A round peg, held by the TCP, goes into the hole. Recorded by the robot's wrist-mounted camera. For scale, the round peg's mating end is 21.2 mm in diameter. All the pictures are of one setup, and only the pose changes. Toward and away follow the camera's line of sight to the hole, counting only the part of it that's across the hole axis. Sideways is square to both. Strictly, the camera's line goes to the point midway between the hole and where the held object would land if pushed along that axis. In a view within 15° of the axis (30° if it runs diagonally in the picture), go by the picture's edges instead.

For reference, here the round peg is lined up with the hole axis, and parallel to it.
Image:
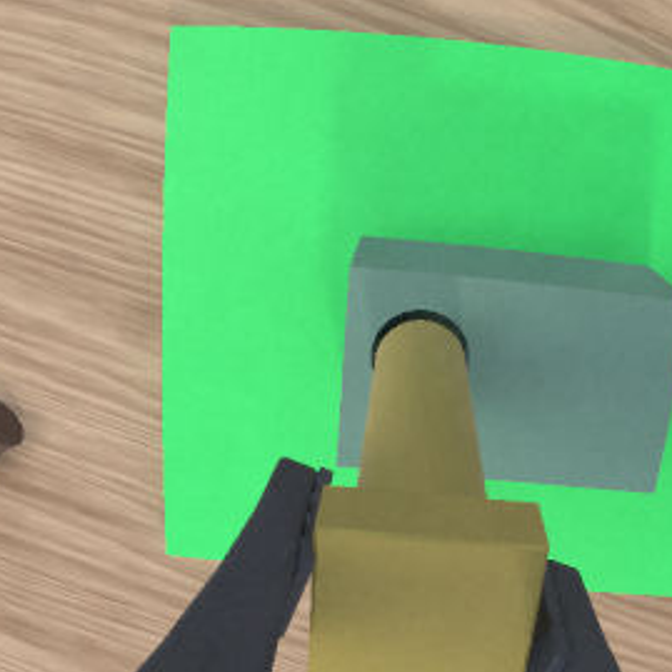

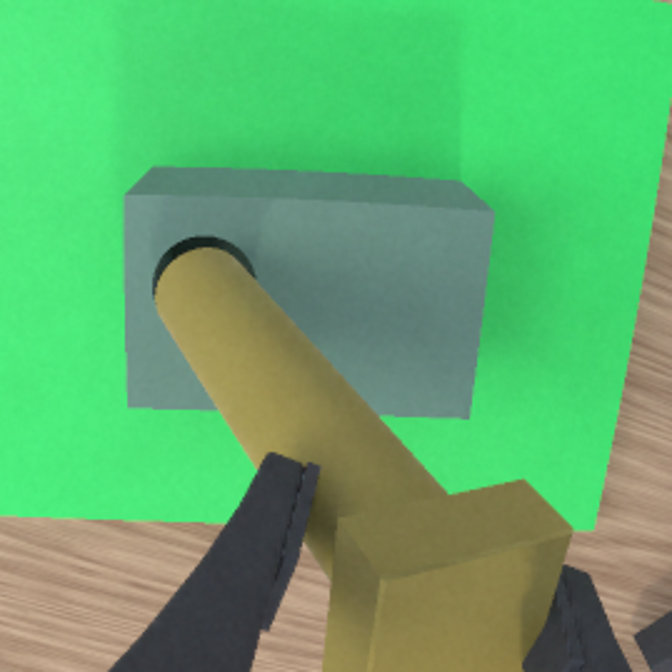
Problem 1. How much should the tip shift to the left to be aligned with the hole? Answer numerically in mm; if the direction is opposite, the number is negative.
-0.2
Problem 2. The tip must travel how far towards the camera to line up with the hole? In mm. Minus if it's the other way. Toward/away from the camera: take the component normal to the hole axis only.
-0.2
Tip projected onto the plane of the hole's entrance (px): (203, 286)

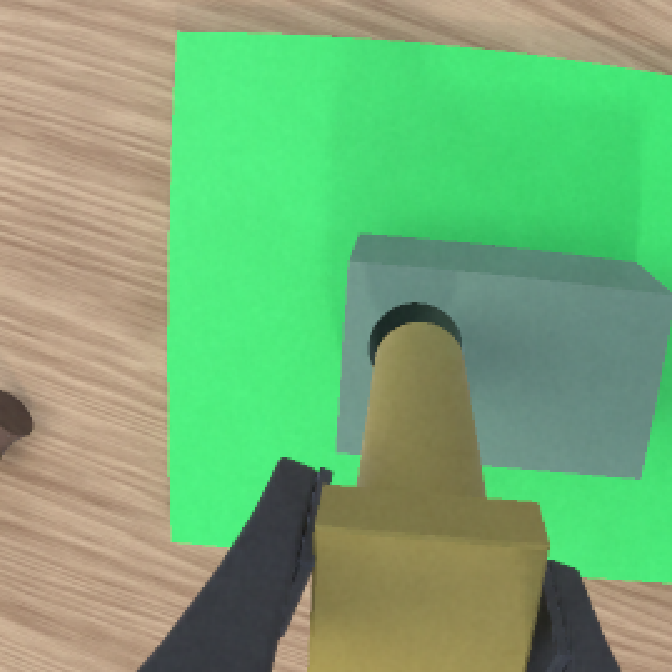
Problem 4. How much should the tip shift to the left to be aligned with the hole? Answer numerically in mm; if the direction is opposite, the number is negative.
+0.9
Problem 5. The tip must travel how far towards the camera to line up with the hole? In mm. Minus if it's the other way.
-0.5
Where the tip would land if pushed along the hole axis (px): (419, 346)

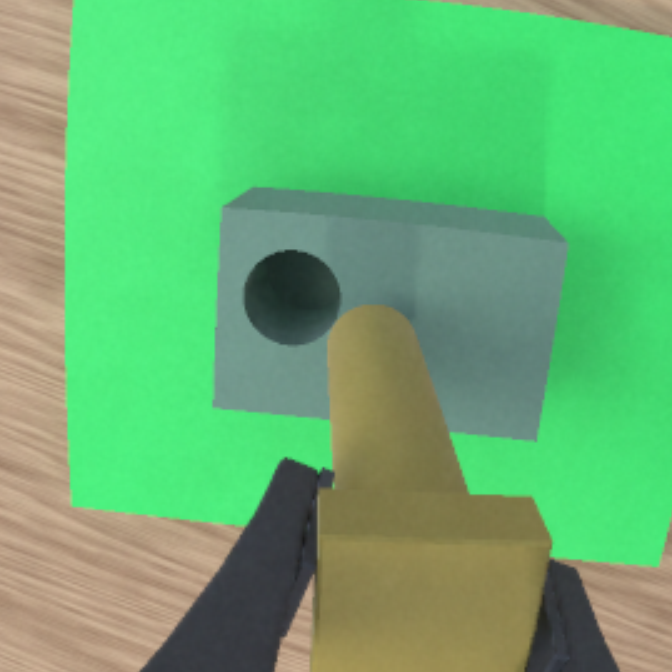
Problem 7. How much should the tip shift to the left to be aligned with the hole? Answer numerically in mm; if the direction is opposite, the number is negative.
+22.0
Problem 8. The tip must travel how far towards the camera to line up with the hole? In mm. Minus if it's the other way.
+2.5
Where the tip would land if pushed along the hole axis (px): (374, 337)
